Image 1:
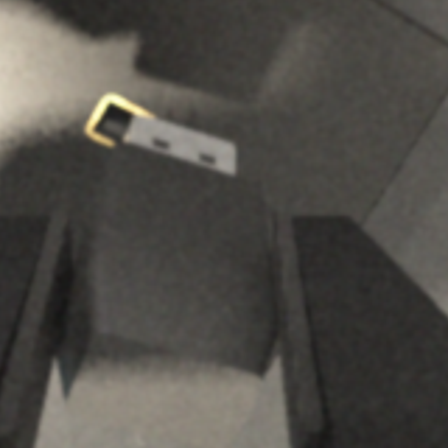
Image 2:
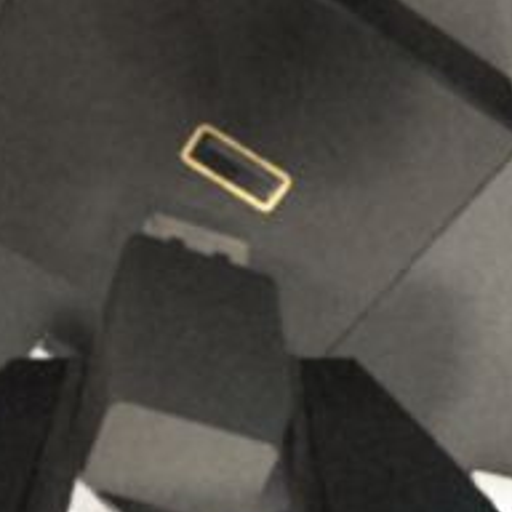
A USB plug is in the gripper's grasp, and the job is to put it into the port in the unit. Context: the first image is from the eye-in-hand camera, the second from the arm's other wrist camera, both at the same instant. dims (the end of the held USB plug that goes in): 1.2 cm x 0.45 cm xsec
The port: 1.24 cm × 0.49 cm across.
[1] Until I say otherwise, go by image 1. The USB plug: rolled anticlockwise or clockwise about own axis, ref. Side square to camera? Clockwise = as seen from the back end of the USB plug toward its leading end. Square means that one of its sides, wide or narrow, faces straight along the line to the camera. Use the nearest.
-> clockwise
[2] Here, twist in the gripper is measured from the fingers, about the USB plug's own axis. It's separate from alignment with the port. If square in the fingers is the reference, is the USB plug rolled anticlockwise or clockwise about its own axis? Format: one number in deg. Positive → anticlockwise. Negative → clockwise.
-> -20
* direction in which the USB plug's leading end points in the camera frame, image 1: [-0.05, -0.39, 0.92]
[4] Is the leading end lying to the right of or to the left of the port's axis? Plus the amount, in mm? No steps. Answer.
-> right, 4 mm
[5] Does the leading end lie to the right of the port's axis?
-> yes
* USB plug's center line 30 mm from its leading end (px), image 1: [168, 316]
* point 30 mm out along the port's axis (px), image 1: [174, 245]
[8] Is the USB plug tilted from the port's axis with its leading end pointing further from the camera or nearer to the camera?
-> nearer
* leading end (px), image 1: [179, 143]
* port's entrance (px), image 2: [236, 168]
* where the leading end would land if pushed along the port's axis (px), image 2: [213, 191]
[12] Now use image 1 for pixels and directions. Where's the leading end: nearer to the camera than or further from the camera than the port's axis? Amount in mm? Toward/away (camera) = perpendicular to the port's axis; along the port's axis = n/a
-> nearer, 3 mm
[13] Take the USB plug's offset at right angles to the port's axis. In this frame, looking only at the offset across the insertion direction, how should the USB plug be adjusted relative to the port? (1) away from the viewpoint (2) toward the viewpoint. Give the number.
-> 1
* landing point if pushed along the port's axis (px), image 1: [164, 107]
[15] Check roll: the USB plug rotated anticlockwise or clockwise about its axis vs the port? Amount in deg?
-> anticlockwise, 11°
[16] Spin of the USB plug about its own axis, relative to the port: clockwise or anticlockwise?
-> anticlockwise
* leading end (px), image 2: [194, 243]
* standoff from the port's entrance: 13 mm
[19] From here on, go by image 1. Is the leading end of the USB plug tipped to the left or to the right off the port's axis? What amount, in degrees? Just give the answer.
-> right, 11°
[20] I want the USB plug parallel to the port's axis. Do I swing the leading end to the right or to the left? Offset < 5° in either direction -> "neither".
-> left
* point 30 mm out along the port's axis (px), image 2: [188, 307]
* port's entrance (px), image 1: [142, 136]
